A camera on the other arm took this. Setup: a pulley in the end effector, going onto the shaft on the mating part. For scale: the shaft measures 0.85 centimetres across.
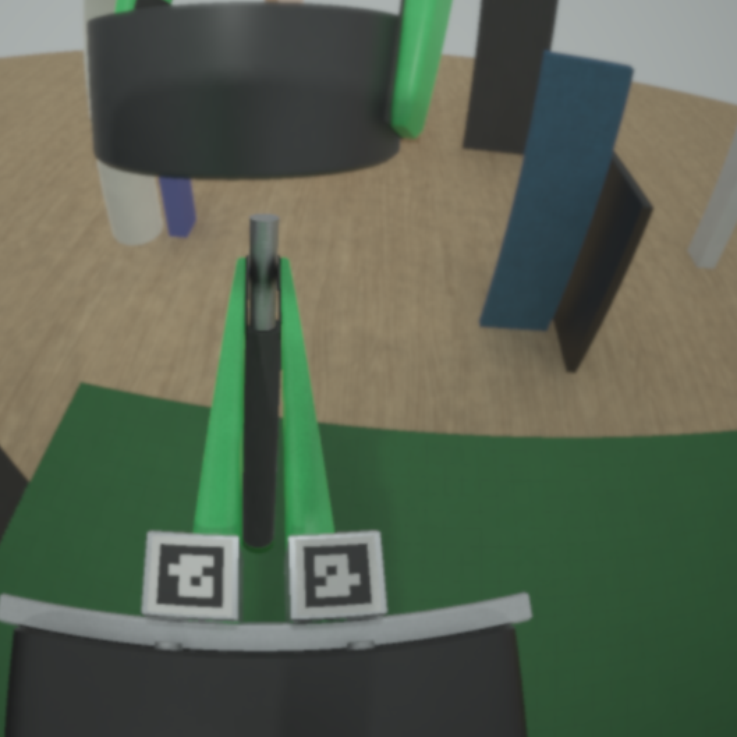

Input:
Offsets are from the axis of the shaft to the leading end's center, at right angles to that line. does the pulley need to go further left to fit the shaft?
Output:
no
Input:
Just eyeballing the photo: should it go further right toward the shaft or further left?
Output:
It should go further right.
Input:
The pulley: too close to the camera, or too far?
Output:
Too close
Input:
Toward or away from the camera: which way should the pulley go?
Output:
Away from the camera
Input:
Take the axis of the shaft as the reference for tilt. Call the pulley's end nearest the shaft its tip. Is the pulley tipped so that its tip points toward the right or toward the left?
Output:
Its tip points toward the right.
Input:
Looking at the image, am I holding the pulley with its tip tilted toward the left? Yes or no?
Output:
No
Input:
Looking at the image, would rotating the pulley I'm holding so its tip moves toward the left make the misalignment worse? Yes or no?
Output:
No
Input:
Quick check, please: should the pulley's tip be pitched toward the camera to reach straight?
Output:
Yes
